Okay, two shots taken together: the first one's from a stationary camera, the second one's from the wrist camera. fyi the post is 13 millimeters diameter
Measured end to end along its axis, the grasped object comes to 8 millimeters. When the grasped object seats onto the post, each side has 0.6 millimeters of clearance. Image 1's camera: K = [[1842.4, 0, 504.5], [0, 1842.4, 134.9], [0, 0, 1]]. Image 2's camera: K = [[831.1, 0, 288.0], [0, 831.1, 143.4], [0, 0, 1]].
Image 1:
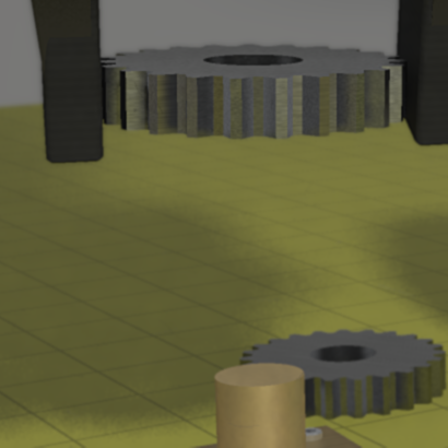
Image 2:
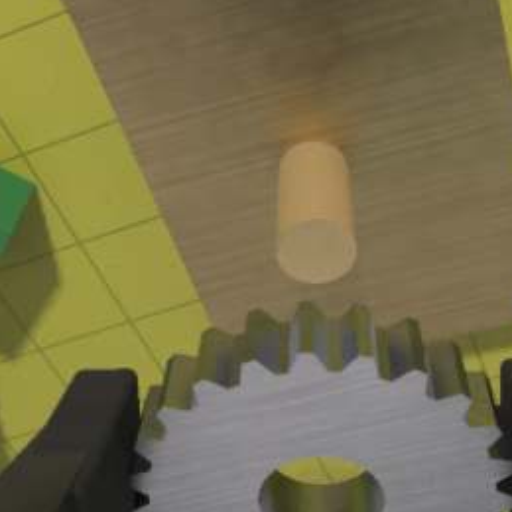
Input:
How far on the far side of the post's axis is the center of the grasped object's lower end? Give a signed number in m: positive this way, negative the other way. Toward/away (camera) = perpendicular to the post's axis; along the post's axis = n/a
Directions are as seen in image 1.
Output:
-0.0001
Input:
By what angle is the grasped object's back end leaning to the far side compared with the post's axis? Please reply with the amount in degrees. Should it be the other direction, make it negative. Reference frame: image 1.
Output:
-1.3
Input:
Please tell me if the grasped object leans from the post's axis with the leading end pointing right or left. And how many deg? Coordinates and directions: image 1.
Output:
left, 1.4°
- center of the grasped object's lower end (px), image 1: (253, 115)
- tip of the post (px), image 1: (259, 374)
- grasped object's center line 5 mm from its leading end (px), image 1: (253, 81)
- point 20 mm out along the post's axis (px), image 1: (255, 240)
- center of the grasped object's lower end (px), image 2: (320, 444)
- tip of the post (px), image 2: (316, 251)
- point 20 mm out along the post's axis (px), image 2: (319, 339)
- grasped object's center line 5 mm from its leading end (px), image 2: (321, 478)
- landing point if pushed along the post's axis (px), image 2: (314, 251)
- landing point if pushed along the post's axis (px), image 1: (261, 374)
